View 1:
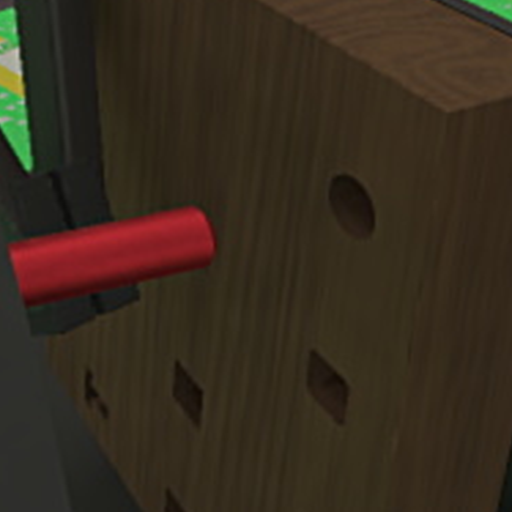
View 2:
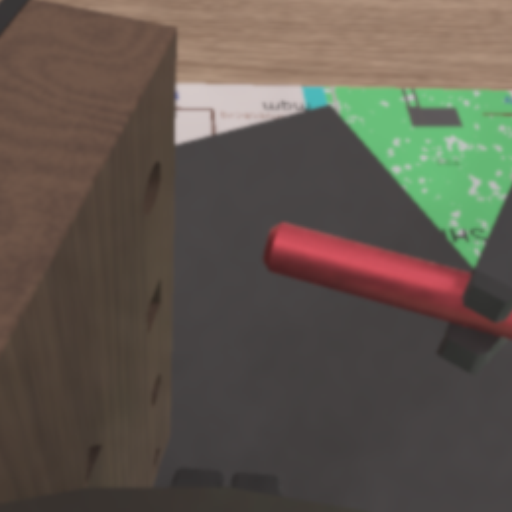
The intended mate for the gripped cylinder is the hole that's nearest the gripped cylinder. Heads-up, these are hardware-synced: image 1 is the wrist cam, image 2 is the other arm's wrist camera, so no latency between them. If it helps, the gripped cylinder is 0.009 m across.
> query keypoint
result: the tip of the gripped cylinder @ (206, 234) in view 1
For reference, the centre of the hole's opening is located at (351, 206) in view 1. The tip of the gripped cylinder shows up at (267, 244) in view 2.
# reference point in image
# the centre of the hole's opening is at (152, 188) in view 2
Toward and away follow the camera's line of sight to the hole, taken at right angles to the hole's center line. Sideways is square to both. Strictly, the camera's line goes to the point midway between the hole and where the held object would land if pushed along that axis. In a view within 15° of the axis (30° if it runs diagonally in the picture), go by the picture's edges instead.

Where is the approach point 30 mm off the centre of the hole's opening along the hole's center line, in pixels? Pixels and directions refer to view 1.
(184, 254)
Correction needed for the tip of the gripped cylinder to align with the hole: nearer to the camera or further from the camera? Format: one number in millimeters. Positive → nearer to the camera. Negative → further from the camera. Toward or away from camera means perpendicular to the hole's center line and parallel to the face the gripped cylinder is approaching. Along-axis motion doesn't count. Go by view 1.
5
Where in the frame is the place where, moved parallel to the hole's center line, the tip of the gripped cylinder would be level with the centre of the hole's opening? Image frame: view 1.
(327, 200)
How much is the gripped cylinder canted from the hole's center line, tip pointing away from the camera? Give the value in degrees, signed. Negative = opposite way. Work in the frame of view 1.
-2
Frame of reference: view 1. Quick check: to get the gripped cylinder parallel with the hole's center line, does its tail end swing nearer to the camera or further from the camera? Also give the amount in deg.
2° nearer
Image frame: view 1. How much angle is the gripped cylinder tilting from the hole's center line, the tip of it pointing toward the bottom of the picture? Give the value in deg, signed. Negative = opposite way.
3
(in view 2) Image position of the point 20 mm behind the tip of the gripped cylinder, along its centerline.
(380, 275)
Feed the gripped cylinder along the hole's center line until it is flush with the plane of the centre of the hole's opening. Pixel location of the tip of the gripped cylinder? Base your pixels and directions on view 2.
(143, 216)
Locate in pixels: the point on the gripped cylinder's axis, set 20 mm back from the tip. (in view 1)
(84, 261)
